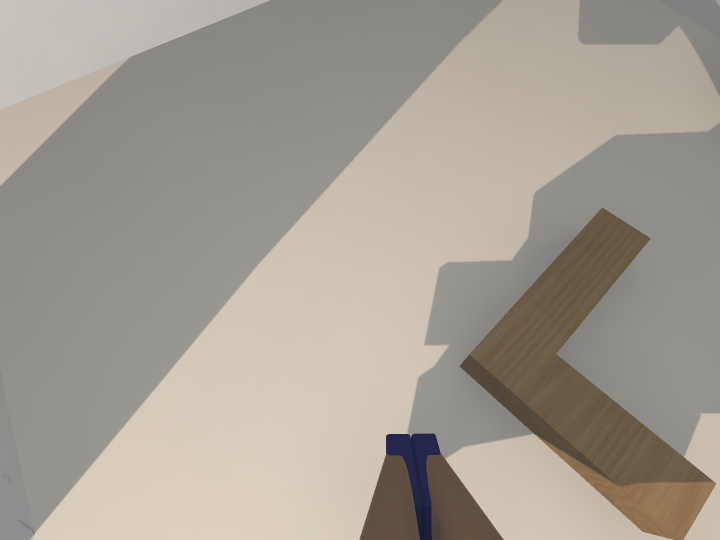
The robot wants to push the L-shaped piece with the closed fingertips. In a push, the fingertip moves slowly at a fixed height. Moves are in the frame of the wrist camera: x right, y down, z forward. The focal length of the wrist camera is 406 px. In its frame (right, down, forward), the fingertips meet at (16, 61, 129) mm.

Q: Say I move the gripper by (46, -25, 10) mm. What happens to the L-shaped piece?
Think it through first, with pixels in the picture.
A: The push goes from (411, 461) to (540, 375).
In the picture, it goes mostly right.
The center of mass is at (570, 352). Projected to the push's height, it's at (575, 349).
The push's line passes through the center of mass.
Pushing right, through the center of mass, slides it with almost no turn.
Answer: It slides along with almost no turn.

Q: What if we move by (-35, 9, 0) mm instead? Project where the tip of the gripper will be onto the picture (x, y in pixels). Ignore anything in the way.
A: (302, 488)
